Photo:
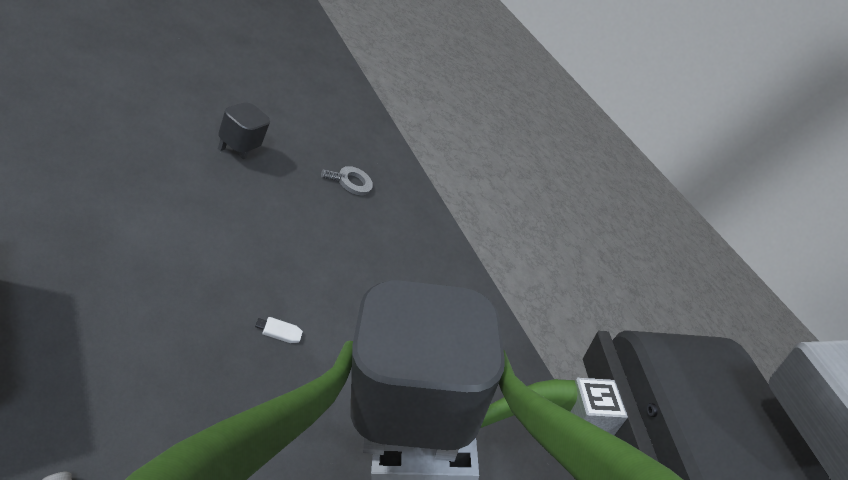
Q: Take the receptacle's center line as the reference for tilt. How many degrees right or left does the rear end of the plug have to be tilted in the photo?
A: 5° left.
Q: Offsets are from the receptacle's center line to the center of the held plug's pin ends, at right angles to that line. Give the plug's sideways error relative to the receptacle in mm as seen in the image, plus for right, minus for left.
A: -4.9 mm
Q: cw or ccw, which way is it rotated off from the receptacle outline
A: cw
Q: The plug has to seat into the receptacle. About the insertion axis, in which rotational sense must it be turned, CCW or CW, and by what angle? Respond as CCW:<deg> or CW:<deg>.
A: CCW:2
